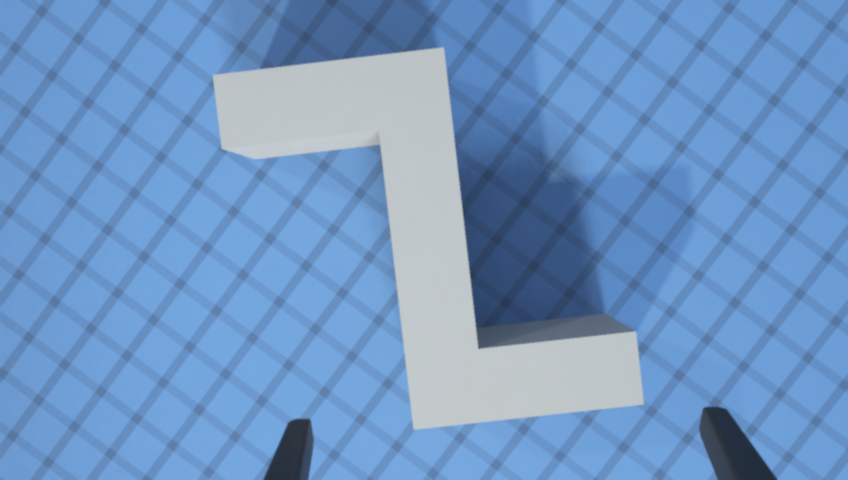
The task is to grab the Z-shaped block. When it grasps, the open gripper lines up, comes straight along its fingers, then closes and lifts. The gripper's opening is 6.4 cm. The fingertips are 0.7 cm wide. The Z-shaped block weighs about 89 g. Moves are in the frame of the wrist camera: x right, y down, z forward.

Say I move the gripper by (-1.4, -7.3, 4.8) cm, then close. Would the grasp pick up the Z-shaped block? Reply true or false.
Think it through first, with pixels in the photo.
Open fingertips: (278, 58) and (561, 47)
Their height above the table: 4.2 cm
Way in: clear.
Between the pads: nothing. They close 0.7 cm short of it.
Answer: false
